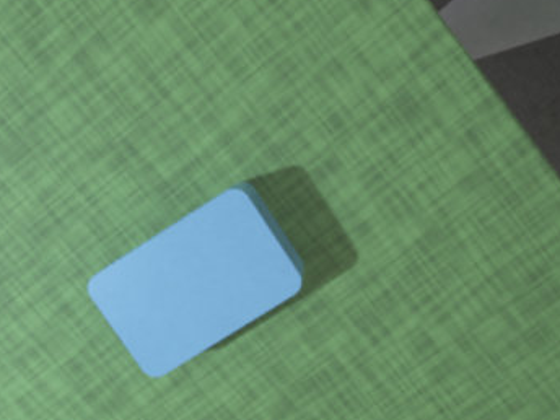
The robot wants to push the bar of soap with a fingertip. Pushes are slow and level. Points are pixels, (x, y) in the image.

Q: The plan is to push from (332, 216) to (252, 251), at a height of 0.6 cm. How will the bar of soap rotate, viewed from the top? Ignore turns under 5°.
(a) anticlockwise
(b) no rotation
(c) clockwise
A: b
